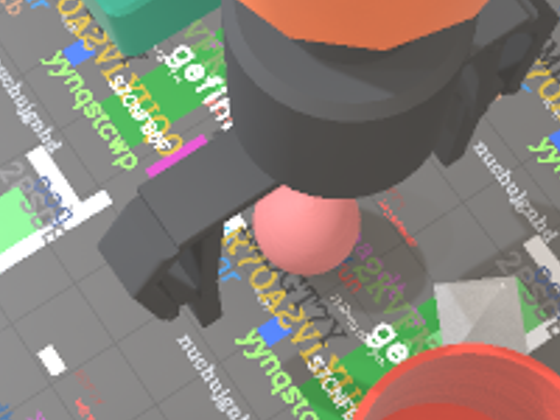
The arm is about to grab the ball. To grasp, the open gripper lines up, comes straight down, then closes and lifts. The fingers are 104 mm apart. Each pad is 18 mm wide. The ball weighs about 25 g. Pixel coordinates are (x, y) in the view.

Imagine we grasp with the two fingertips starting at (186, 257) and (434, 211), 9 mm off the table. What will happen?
It's held firmly, and lifts cleanly.
